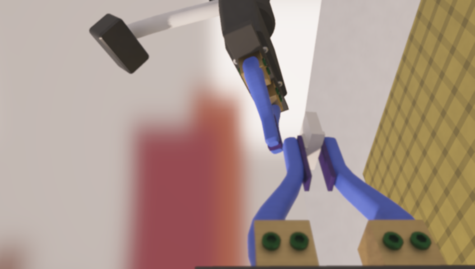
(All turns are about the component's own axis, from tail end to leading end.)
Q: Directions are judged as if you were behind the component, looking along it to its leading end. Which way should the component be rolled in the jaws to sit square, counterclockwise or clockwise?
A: counterclockwise
